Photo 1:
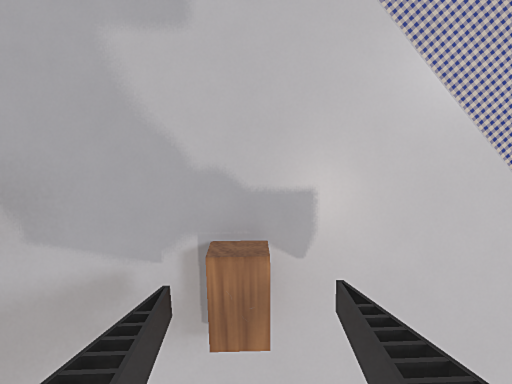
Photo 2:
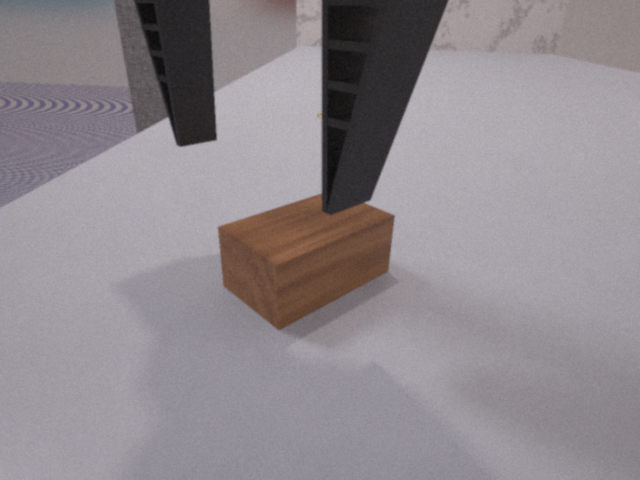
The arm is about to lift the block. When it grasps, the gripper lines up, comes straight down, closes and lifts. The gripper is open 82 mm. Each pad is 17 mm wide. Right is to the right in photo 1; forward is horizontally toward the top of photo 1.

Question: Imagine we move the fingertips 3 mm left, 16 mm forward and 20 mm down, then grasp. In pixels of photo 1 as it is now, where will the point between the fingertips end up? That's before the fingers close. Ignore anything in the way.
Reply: [248, 253]

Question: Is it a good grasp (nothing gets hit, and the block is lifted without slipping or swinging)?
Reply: No.

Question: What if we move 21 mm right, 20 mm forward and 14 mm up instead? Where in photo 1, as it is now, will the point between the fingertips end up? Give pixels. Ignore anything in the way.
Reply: [301, 272]

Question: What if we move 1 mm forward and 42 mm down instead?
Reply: [252, 261]

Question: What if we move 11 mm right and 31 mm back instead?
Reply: [275, 352]

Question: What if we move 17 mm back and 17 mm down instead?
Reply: [253, 311]

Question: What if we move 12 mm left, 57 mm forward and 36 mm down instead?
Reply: [230, 174]

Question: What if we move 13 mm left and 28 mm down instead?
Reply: [230, 273]

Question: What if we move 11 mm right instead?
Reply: [276, 297]
